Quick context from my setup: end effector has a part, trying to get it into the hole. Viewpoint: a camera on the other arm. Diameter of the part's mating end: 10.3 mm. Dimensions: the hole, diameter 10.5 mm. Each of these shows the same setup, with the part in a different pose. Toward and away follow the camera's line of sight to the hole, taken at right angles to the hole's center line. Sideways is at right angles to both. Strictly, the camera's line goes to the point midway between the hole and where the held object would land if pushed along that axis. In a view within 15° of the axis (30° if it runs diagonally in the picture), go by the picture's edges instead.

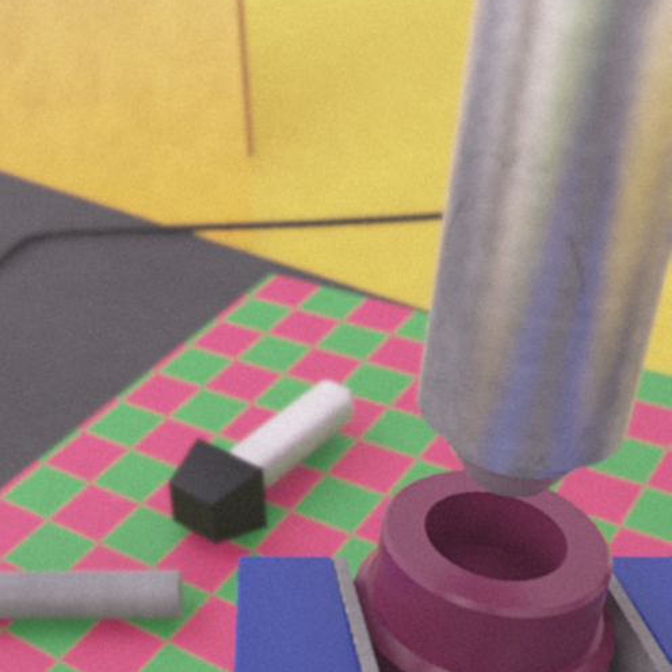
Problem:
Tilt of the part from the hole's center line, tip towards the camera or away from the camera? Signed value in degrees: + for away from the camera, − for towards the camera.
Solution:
0

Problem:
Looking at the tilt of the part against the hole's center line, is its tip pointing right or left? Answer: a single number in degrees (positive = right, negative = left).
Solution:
0

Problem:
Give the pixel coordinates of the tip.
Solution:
(507, 471)

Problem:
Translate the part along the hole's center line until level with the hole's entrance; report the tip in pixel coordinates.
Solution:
(495, 534)

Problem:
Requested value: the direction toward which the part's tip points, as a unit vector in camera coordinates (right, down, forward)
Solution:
[0.00, 0.87, 0.49]

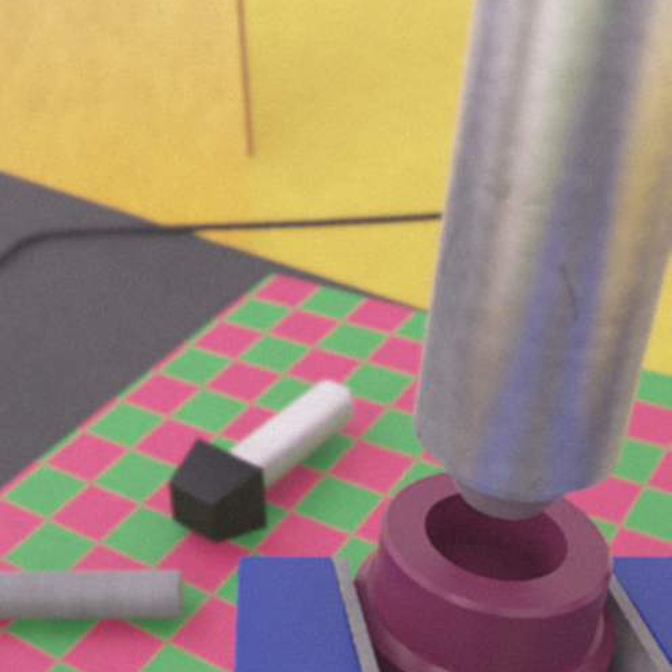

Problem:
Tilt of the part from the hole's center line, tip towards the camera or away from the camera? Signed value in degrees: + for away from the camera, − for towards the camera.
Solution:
0

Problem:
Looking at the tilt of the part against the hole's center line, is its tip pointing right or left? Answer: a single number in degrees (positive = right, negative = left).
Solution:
0

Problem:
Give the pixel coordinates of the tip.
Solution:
(502, 492)

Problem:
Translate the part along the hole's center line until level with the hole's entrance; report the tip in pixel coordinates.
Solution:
(494, 534)

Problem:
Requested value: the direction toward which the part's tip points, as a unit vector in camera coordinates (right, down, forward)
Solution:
[0.00, 0.87, 0.49]
